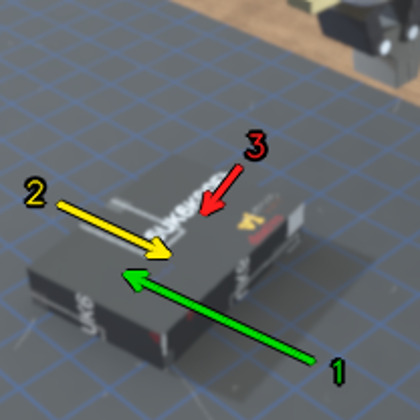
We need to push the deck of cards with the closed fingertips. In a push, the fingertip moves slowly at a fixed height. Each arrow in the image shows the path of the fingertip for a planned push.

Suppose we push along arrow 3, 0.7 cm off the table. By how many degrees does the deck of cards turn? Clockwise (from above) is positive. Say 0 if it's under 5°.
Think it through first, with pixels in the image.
The push goes from (238, 167) to (204, 211).
In the image, it goes mostly down.
The center of mass is at (168, 252). Projected to the push's height, it's at (168, 257).
The push's line passes through the center of mass.
Pushing down, through the center of mass, slides it with almost no turn.
Answer: 0
